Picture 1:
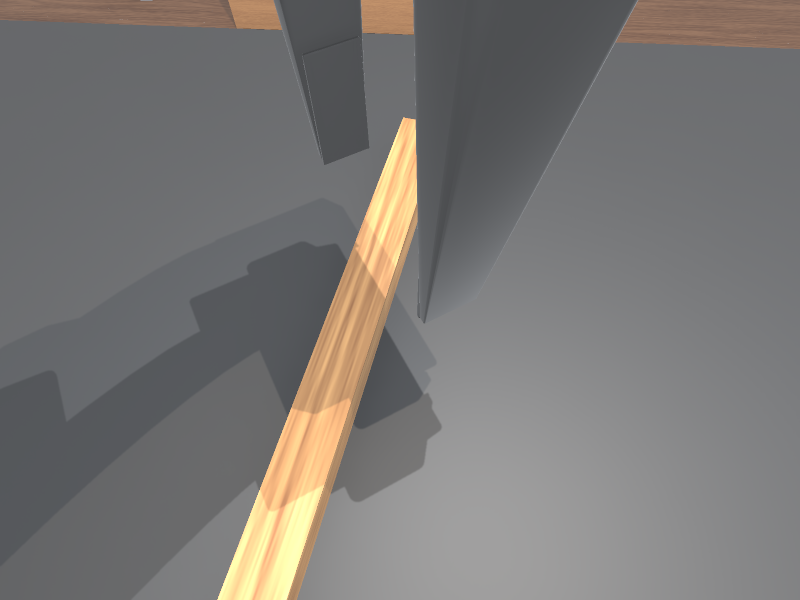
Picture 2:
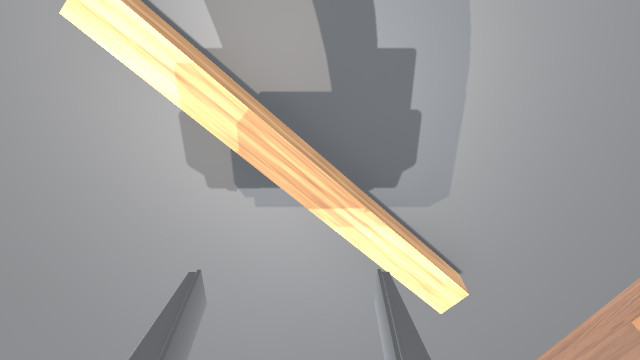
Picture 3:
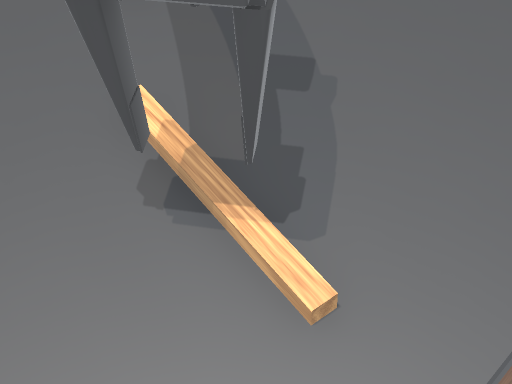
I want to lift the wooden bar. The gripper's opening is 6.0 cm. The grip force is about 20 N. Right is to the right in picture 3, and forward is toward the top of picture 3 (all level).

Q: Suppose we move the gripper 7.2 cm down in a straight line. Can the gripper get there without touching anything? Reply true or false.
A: false
